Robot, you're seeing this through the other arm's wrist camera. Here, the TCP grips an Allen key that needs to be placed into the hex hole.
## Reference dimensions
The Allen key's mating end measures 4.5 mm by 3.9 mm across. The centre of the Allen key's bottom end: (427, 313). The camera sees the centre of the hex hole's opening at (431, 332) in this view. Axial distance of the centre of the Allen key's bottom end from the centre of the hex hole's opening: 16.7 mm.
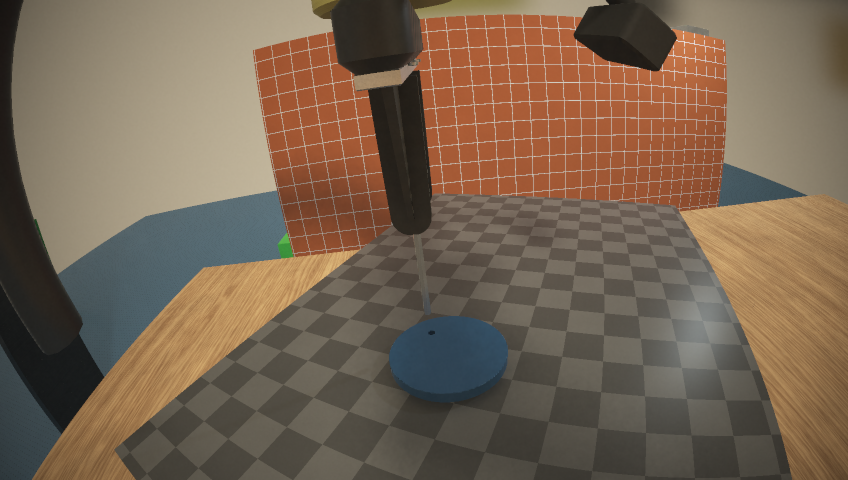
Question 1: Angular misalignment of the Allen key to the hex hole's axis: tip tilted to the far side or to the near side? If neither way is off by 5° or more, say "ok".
Far side

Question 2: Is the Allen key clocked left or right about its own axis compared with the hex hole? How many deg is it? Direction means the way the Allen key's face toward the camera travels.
Hard to tell from this view: somewhere between 17° left and 39° right. A closer look or another angle would help.

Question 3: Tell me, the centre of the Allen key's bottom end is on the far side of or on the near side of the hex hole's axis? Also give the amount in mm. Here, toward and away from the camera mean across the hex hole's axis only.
Near side, 1.3 mm

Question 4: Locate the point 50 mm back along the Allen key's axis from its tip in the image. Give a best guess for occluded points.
(418, 245)

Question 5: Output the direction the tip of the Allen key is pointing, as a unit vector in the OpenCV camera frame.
[0.11, 0.86, 0.50]

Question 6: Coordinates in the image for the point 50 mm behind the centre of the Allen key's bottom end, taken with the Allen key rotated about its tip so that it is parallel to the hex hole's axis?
(418, 239)

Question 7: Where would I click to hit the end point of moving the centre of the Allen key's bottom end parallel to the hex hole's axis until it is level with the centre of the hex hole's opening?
(430, 333)

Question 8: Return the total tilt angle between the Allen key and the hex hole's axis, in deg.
7°
